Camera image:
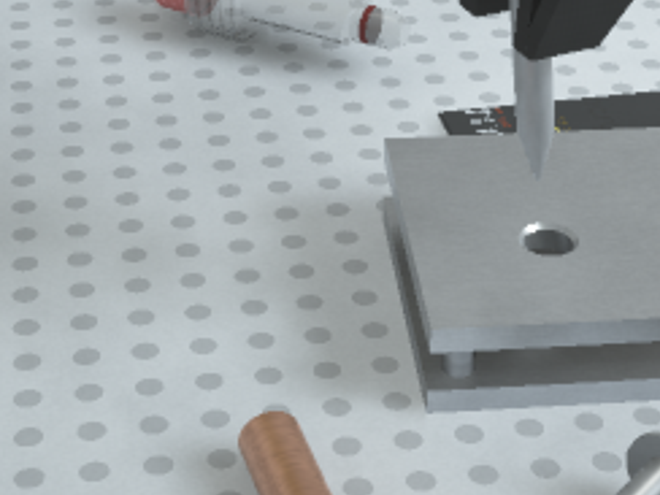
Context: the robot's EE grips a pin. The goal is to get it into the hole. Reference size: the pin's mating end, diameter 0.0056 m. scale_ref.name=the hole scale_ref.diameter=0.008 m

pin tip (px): (538, 179)
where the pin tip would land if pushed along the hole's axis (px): (531, 240)
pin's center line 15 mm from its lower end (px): (533, 88)
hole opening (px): (548, 239)
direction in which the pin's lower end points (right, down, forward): [0.12, 0.77, 0.63]
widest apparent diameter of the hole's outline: 51 px
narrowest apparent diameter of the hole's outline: 27 px

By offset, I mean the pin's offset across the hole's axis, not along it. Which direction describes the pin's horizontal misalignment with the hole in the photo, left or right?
Left

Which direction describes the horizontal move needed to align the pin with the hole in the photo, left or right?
Right
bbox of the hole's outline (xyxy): [523, 225, 574, 253]

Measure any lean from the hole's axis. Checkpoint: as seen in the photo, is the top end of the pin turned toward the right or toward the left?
left

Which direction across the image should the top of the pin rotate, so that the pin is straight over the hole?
Right

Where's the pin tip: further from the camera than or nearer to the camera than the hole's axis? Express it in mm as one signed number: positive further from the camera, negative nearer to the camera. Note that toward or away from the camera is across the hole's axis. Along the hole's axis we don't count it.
-1
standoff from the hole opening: 11 mm
